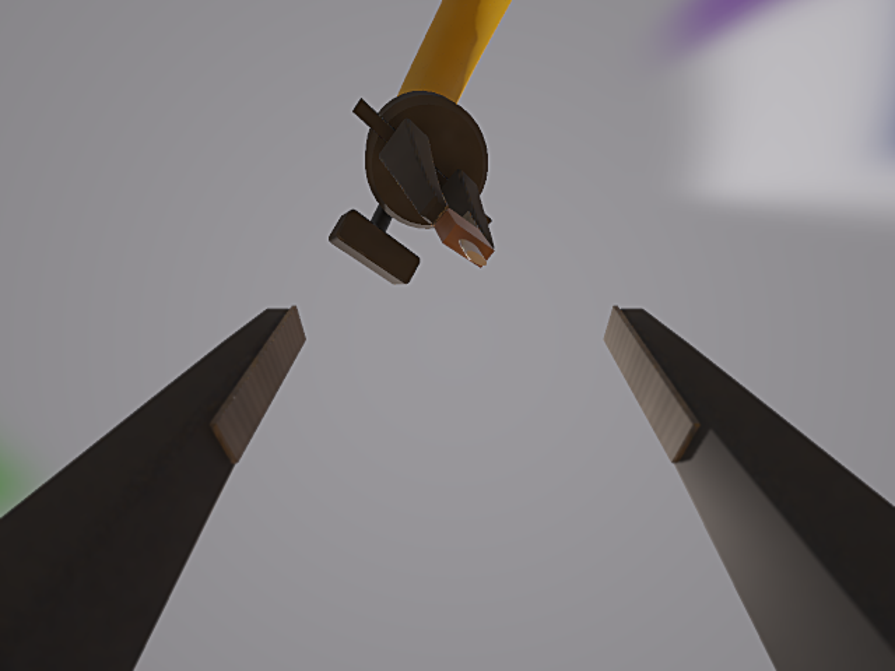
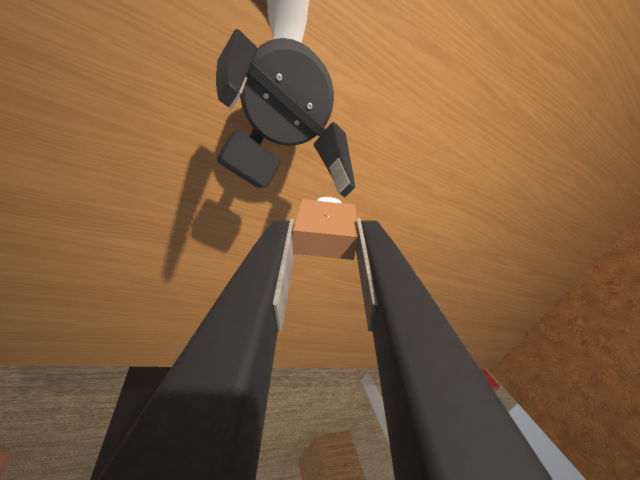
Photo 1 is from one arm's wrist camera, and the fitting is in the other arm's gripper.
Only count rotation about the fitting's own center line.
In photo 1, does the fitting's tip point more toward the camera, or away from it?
toward
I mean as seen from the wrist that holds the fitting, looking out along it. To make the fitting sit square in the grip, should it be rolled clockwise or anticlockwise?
anticlockwise
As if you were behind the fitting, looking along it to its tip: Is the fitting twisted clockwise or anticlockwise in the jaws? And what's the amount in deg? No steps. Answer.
5° clockwise
